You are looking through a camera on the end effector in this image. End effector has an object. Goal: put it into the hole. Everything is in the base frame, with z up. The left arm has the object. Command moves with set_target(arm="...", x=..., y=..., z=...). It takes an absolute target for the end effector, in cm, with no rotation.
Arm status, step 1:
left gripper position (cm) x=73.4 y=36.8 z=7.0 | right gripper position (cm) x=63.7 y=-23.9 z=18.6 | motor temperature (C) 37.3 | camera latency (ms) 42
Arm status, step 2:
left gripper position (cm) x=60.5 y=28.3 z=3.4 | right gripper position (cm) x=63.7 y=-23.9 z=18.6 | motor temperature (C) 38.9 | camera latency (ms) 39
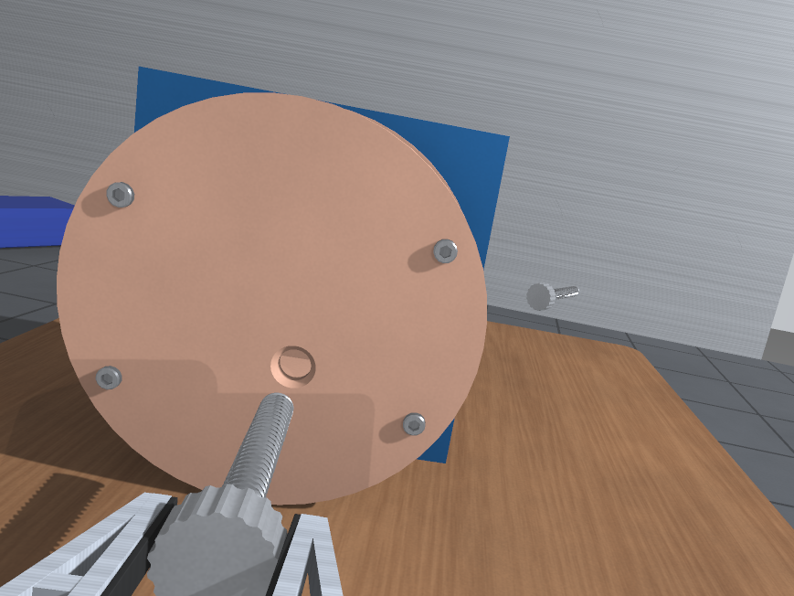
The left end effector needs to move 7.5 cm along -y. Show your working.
Now at x=60.5 y=28.3 z=3.4
Move by x=0.0 y=-7.5 z=0.0
x: 60.5 + 0.0 = 60.5
y: 28.3 - 7.5 = 20.8
z: 3.4 + 0.0 = 3.4
Answer: set_target(arm="left", x=60.5, y=20.8, z=3.4)
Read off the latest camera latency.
39 ms
